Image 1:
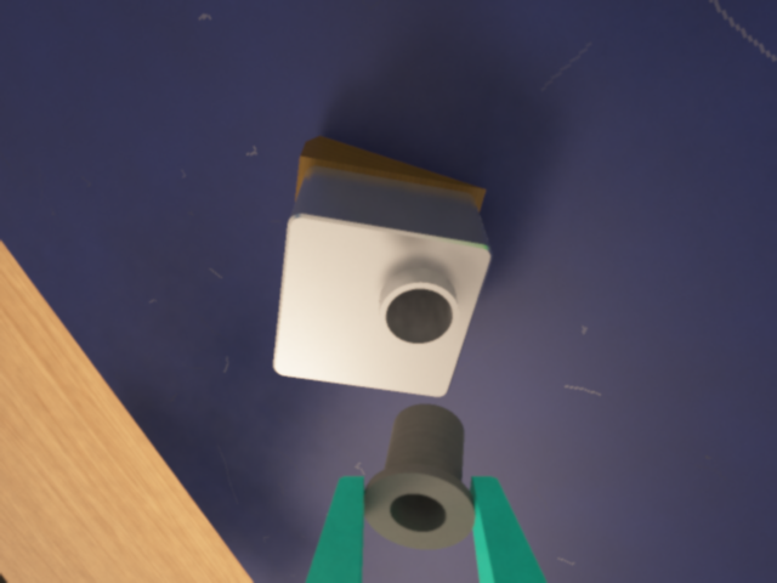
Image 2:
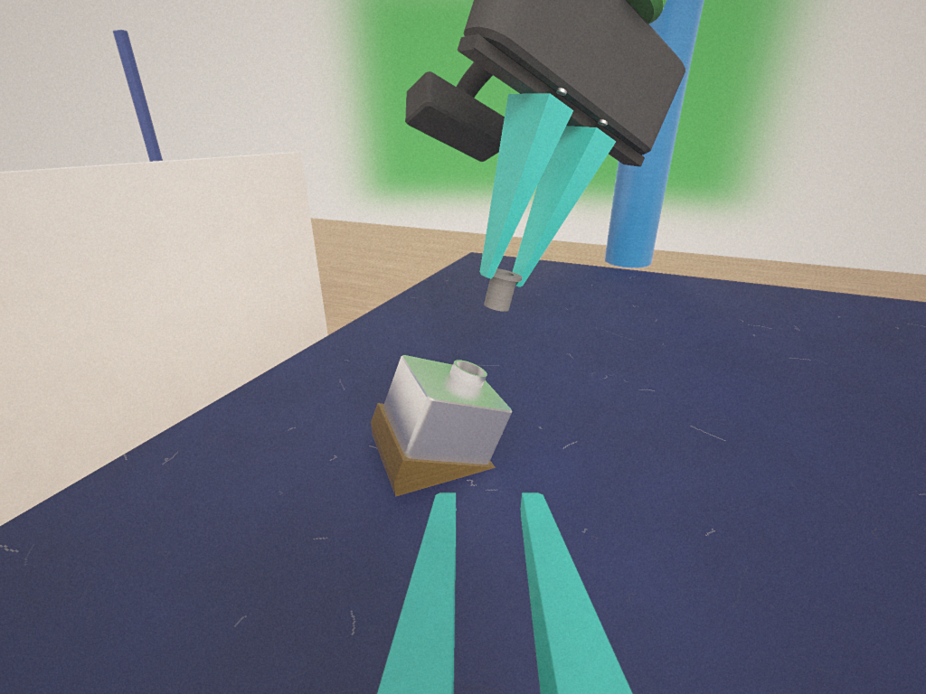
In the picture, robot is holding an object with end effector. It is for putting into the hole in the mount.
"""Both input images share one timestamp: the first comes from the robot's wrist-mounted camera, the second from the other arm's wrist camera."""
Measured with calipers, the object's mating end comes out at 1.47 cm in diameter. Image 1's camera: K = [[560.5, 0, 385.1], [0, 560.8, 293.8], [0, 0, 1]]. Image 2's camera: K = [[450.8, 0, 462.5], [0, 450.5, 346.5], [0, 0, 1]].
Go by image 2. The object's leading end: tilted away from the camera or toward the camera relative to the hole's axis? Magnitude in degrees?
away, 5°
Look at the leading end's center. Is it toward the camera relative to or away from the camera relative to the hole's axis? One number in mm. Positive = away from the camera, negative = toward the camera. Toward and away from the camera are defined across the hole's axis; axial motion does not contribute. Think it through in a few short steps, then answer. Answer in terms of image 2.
Image 2: leading end at (496, 307), hole at (470, 368)
Image 1: leading end at (428, 431), hole at (419, 317)
Let g be the gap along the axis, d the offset away from image 2's camera, and s the offset to the right in image 2
s ≈ 0.3 mm
In image 2 it looks 38.3 mm out along the axis: 0.95 g + 0.31 d = 38.3
In image 1 it looks -0.1 mm across the axis (right is positive): 0.75 d + 0.66 s = -0.1
Solving: g = 40.4 mm, d = -0.4 mm
Final answer: -0.4
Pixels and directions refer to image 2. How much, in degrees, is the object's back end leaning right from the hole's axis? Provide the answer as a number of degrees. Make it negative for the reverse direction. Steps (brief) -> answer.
Leading end at (496, 307)
20 mm back along its center line: (505, 273)
If it were straight, that would be at (509, 274)
The difference has a component of 4.8 px left
At about 1.78 px/mm, that's 4.8 / 1.78 = 2.7 mm
Its back end leans asin(2.7 / 20) = 8° that way, so its leading end points right
Final answer: -8
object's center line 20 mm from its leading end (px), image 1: (417, 512)
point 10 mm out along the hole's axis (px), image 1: (421, 339)
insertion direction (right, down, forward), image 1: [0.00, -0.54, 0.84]
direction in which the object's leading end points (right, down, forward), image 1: [0.16, -0.50, 0.85]
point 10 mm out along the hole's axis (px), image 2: (476, 353)
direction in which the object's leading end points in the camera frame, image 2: [-0.22, 0.91, 0.34]
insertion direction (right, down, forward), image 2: [-0.36, 0.89, 0.27]
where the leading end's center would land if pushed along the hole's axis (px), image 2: (470, 368)
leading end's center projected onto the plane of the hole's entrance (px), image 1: (418, 318)
